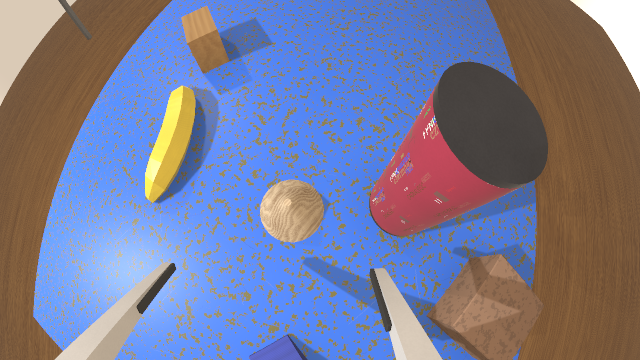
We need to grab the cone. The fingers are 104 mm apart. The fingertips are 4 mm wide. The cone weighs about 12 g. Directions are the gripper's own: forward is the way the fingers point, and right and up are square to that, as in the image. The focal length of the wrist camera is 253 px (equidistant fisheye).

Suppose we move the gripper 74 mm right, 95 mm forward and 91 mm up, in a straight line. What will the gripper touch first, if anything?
The can

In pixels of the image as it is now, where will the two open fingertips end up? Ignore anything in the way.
(309, 91) and (437, 95)

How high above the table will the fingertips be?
44 mm

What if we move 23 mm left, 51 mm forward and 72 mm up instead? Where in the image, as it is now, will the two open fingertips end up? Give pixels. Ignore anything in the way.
(167, 127) and (320, 117)

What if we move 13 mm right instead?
(195, 268) and (394, 269)

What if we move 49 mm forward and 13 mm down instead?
(210, 244) and (355, 245)

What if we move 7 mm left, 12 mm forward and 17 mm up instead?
(168, 228) and (355, 231)

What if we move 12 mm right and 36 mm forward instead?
(215, 237) and (377, 236)

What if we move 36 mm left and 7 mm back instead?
(123, 265) and (296, 282)

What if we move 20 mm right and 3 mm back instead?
(205, 273) and (409, 272)
